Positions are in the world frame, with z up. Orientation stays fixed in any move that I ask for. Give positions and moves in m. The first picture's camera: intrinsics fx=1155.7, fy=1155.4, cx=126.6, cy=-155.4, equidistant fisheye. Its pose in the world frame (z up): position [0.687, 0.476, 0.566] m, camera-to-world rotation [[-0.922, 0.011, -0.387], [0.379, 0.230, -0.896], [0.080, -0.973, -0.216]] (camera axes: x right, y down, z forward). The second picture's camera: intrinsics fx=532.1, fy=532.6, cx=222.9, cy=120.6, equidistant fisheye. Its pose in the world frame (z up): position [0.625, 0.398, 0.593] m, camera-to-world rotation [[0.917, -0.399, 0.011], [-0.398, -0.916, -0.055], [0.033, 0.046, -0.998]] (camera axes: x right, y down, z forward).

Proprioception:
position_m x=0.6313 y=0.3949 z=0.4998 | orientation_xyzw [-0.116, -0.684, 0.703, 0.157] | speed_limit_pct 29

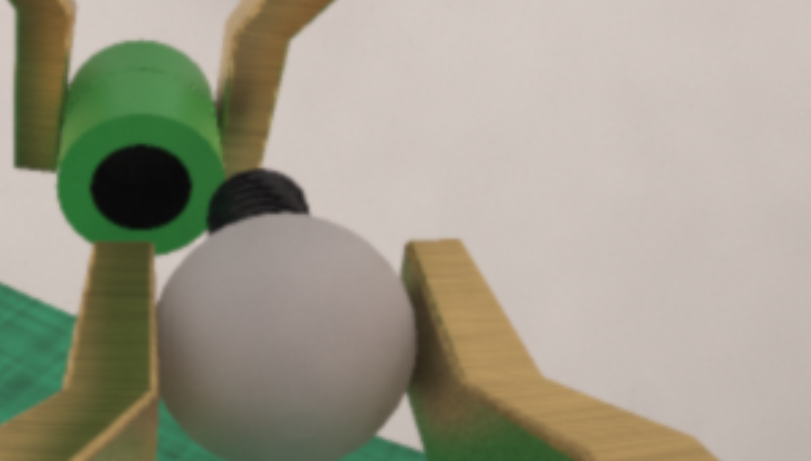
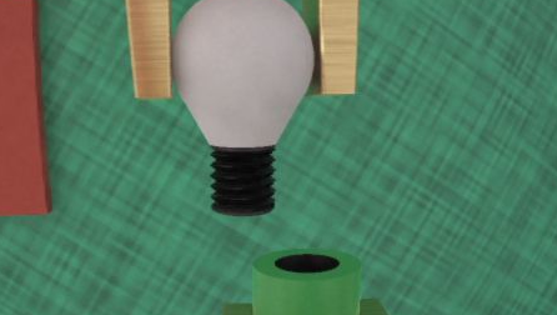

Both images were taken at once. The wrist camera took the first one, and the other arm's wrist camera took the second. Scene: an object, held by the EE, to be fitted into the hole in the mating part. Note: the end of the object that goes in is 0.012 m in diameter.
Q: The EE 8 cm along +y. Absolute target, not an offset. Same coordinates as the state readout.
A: x=0.6313 y=0.4749 z=0.4998
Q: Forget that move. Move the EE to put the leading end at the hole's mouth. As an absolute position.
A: x=0.6384 y=0.3784 z=0.4948
